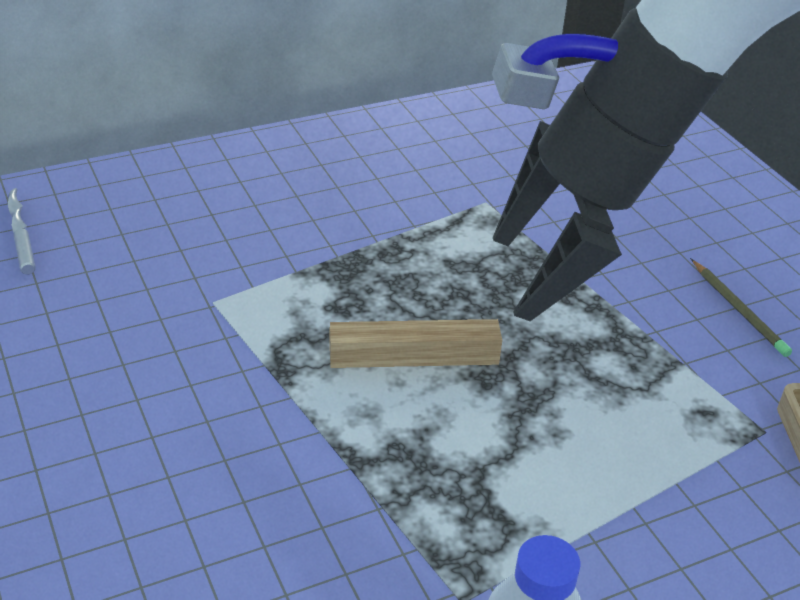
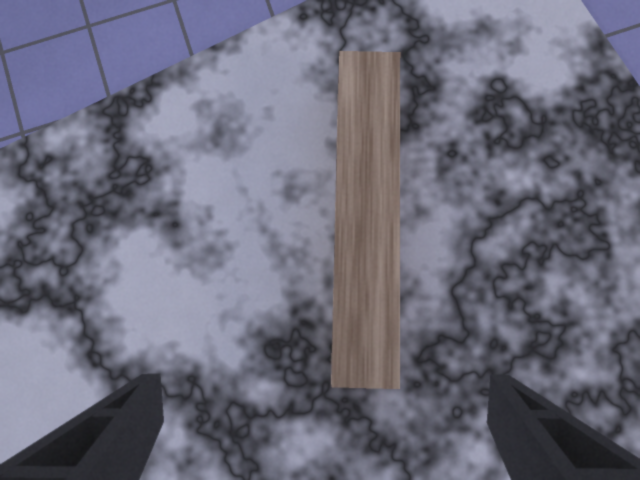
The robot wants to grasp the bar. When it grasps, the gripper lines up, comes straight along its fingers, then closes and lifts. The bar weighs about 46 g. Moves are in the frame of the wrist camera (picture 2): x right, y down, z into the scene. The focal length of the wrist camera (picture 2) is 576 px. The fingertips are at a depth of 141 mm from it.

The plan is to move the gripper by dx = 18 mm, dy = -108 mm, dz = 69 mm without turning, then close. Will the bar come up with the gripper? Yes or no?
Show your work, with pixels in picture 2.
Open fingertips: (262, 49) and (481, 49)
Their height above the table: 39 mm
Way in: clear.
Between the pads: nothing. They close 12 mm short of it.
Answer: No

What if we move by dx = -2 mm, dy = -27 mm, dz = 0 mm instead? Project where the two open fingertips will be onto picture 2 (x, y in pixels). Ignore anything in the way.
(154, 288) and (480, 289)

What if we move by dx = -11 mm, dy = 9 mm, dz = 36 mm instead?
(157, 396) and (417, 397)

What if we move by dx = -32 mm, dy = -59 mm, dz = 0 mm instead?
(33, 159) and (358, 159)

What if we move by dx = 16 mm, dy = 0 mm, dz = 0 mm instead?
(227, 397) and (554, 398)
